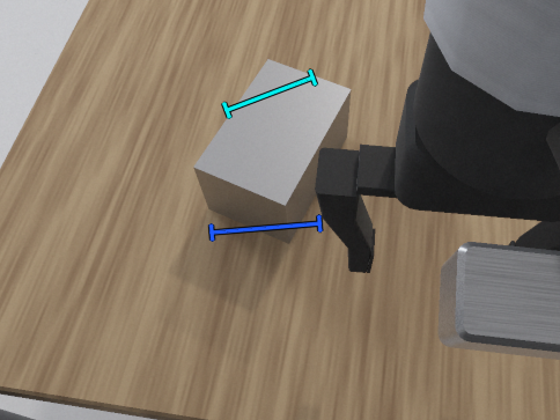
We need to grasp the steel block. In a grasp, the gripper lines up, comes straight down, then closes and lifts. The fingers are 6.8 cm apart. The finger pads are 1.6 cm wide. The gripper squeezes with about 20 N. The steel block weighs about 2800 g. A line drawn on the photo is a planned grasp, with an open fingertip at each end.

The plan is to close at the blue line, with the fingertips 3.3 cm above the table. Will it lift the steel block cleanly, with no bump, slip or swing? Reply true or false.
false
